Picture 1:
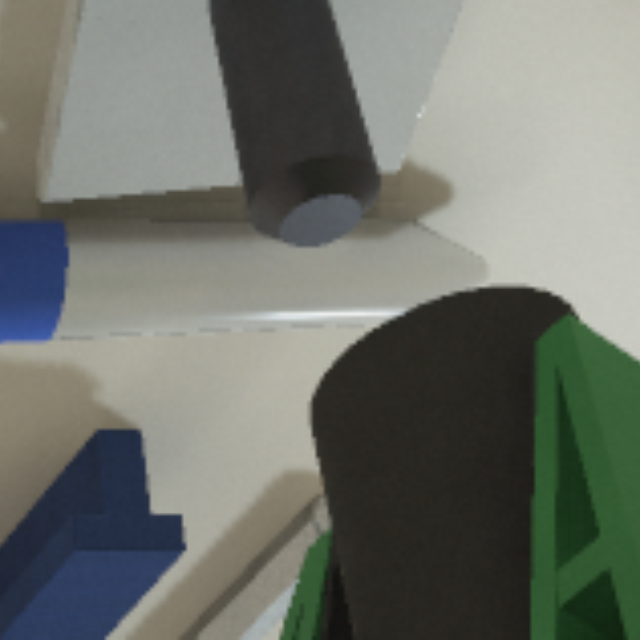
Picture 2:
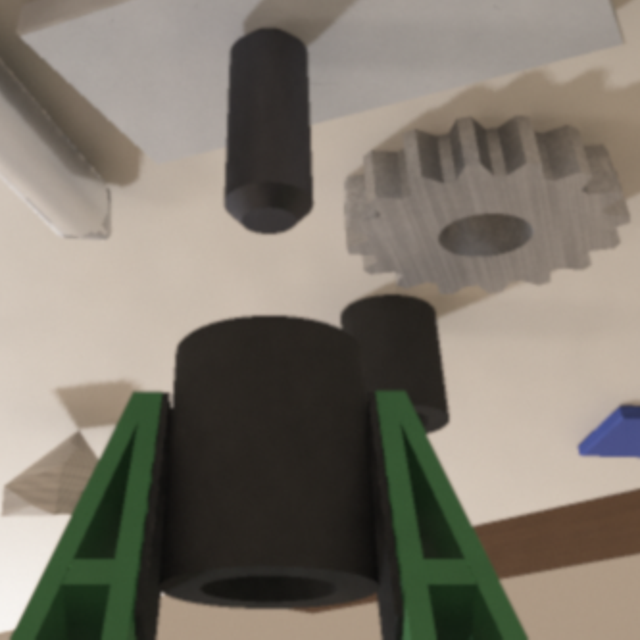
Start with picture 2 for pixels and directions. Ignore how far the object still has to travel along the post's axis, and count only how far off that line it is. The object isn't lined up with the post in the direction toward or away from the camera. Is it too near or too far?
Too far
